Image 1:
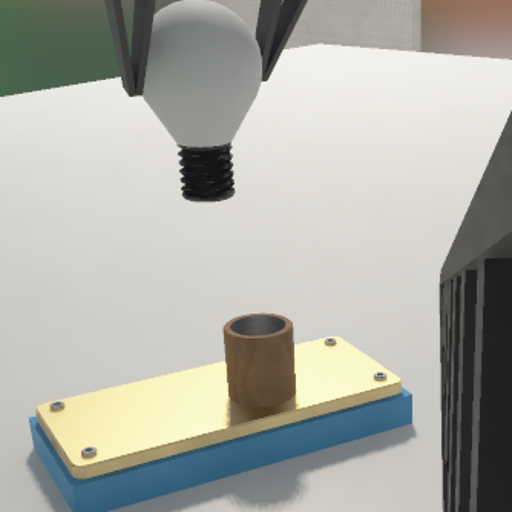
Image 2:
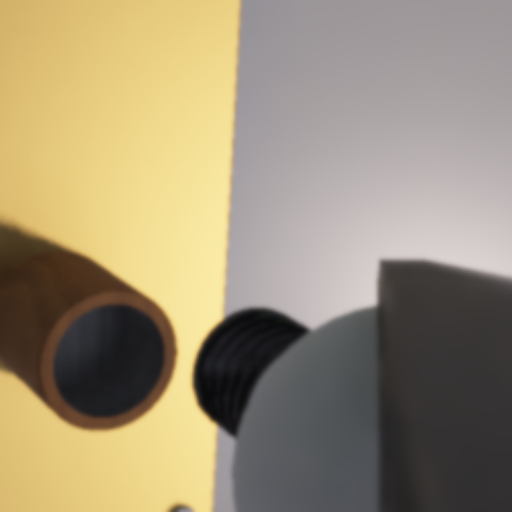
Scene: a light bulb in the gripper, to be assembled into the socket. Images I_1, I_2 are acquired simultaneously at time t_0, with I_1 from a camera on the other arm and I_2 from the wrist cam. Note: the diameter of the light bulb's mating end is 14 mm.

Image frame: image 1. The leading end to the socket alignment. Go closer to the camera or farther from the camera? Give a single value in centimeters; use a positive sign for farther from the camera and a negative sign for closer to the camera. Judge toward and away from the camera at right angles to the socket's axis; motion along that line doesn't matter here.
0.42

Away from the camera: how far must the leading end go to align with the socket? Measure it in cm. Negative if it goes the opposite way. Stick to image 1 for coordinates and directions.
0.42
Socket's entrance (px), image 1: (258, 325)
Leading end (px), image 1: (208, 195)
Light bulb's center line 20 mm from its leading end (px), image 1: (202, 116)
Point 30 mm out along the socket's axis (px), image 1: (251, 219)
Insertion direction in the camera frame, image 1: [0.01, 0.91, 0.41]
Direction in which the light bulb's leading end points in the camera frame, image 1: [0.01, 0.91, 0.42]
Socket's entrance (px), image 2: (110, 361)
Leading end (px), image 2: (248, 367)
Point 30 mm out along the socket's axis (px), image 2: (209, 442)
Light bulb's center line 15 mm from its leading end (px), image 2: (316, 414)
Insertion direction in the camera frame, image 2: [-0.47, -0.28, 0.84]
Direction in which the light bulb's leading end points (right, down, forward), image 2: [-0.46, -0.28, 0.84]
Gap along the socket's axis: 3.82 cm
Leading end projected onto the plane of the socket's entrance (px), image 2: (113, 275)
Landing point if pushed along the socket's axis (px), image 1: (219, 333)
